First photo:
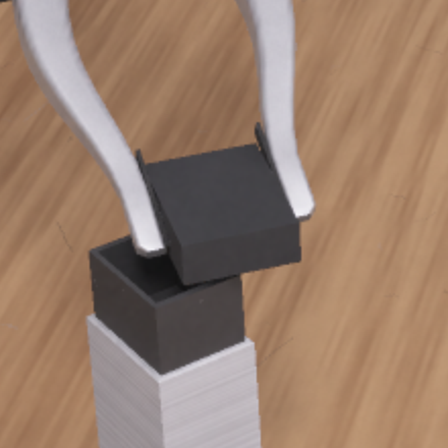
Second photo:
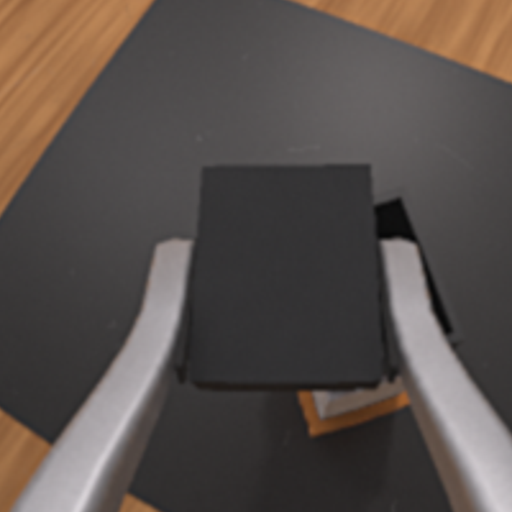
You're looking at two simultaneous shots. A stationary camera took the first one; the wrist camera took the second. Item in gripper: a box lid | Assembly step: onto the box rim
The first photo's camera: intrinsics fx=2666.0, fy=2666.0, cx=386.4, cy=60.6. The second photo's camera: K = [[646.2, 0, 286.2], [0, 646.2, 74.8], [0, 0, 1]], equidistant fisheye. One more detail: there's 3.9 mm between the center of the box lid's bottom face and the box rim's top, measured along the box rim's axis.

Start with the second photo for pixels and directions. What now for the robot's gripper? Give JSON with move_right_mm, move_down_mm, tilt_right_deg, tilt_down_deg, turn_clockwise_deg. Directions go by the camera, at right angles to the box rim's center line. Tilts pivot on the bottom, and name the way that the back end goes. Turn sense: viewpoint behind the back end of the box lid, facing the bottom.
{"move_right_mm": 16.1, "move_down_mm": -2.2, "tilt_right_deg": 0, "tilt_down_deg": 2, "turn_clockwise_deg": -16}

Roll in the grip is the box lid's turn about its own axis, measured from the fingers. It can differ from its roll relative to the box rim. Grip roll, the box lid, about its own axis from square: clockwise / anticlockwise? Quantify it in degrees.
0°

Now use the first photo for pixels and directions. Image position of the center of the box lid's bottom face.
(221, 232)

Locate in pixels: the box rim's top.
(164, 262)

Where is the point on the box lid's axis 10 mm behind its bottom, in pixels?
(220, 200)

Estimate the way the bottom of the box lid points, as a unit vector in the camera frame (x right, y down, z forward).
[0.01, 0.86, 0.52]

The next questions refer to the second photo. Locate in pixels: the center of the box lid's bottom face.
(288, 288)

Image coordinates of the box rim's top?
(373, 280)

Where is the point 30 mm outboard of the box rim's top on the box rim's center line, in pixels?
(391, 228)

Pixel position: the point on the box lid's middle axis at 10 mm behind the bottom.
(286, 271)

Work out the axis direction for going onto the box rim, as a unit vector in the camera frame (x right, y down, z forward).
[0.03, 0.55, 0.84]

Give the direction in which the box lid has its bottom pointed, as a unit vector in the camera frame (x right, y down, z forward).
[0.04, 0.58, 0.81]

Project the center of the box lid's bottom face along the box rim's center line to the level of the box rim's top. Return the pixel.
(288, 293)

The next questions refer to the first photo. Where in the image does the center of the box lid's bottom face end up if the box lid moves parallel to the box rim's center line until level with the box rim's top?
(222, 245)

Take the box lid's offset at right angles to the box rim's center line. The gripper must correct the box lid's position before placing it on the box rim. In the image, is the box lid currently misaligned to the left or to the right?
To the right
